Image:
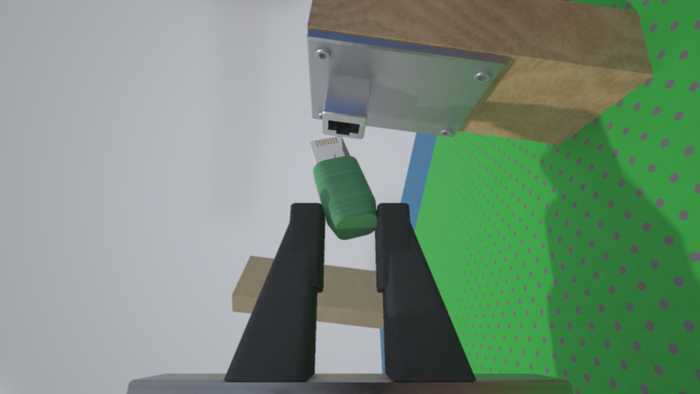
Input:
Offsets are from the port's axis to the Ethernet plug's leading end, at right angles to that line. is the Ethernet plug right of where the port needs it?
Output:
no
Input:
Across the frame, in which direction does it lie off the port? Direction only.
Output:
left
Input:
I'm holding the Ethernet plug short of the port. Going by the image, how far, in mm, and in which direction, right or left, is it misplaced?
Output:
5.3 mm, left
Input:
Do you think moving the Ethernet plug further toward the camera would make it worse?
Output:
Yes
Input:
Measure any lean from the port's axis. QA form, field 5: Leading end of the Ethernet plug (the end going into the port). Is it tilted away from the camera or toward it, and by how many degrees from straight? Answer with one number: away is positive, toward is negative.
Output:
30°
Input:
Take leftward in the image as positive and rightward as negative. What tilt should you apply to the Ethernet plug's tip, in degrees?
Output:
-17°
